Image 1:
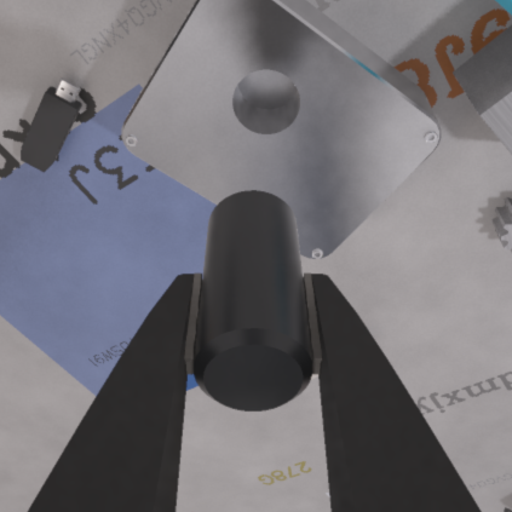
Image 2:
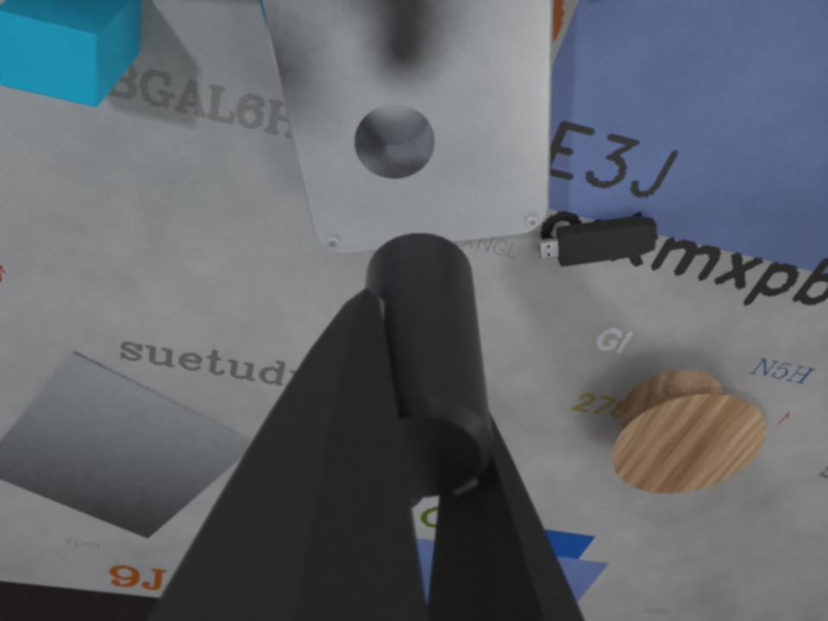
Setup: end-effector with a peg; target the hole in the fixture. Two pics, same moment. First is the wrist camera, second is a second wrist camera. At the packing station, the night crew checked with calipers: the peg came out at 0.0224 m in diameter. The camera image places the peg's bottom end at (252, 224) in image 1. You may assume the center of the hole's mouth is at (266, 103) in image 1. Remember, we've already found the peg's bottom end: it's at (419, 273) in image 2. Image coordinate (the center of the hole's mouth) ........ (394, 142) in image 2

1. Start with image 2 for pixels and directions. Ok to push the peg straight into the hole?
Not yet. Tilt the peg's rear end 3° away from the camera, pivoting on its tip. Shift the peg 4.4 mm left and 2.2 mm away from the camera. Then push it straight in.

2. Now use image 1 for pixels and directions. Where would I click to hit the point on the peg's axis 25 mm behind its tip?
(252, 287)

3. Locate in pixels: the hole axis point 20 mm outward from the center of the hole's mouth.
(263, 128)

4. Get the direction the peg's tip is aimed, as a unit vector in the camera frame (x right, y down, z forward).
[0.00, -0.59, 0.80]

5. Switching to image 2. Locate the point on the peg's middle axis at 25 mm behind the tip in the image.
(420, 349)

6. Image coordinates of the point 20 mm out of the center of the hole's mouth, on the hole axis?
(395, 176)

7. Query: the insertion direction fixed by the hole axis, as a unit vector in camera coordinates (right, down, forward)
[-0.03, -0.63, 0.78]

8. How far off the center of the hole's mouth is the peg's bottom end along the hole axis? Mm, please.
67.1 mm

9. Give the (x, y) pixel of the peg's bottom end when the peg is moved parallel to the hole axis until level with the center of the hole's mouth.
(409, 135)

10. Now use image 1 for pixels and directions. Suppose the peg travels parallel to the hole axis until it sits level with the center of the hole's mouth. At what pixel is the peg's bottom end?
(263, 116)

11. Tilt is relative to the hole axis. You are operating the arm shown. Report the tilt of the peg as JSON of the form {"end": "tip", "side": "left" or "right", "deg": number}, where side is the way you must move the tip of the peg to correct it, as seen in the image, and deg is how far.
{"end": "tip", "side": "right", "deg": 3}

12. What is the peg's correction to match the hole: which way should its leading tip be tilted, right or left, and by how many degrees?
Right, 3 degrees
